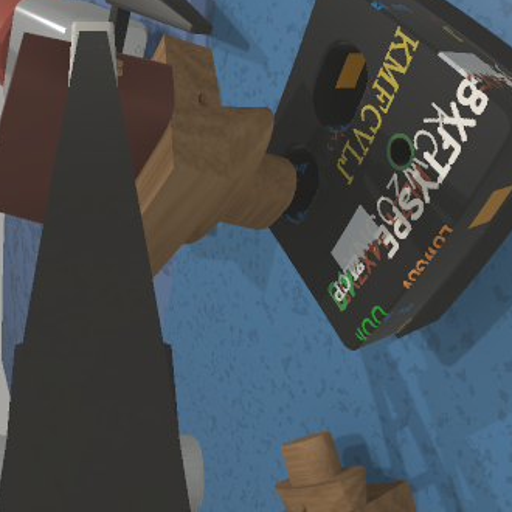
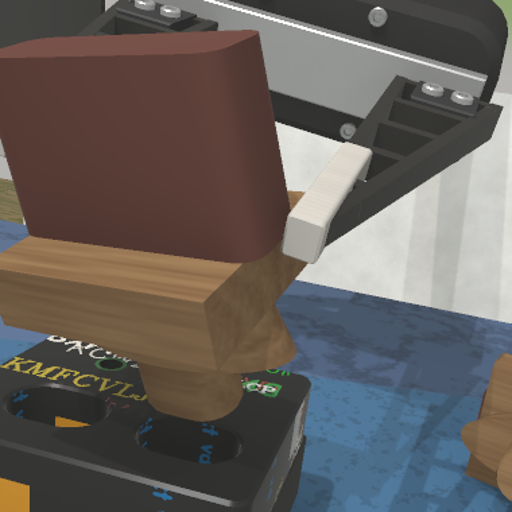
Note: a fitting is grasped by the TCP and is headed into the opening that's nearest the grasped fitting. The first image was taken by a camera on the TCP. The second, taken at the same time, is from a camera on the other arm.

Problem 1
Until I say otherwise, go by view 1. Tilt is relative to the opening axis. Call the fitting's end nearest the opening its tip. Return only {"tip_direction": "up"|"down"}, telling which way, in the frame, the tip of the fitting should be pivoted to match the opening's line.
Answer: {"tip_direction": "up"}

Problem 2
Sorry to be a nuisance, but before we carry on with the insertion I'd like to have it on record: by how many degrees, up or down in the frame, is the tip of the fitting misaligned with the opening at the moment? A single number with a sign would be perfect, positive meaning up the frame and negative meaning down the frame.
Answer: -19°

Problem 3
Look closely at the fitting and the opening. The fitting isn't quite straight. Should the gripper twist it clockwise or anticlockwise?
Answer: anticlockwise

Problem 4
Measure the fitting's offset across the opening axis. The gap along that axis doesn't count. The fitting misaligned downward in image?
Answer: Yes

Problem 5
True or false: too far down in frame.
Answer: True

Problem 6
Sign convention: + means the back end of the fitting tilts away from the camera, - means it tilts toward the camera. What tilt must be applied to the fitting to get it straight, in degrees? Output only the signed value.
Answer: -3

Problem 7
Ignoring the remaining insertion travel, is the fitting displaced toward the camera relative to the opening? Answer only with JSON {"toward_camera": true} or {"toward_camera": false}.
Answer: {"toward_camera": true}

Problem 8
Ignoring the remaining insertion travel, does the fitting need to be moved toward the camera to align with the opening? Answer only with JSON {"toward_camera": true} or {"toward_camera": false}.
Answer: {"toward_camera": false}

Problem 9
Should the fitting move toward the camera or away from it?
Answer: away

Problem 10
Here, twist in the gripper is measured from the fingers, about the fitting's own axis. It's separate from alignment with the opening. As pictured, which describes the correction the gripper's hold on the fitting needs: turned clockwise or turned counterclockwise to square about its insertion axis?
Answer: It needs to be turned counterclockwise.
